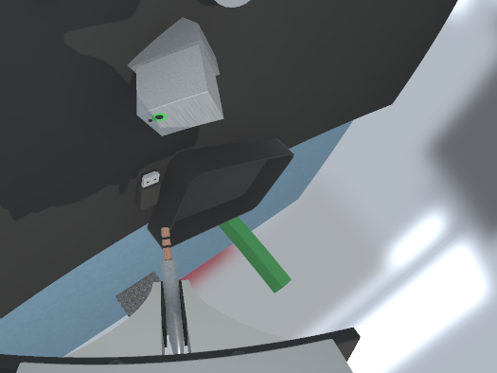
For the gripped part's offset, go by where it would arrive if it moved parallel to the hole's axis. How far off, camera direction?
6 mm too far from the camera.

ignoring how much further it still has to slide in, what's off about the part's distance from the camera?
it's too far

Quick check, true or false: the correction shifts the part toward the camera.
True

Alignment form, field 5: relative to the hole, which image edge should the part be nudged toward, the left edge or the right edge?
Right edge

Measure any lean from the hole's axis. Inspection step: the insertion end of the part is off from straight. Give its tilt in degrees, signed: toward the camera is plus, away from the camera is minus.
2°

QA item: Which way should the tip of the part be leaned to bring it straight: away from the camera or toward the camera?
The tip should be leaned 2° away from the camera.
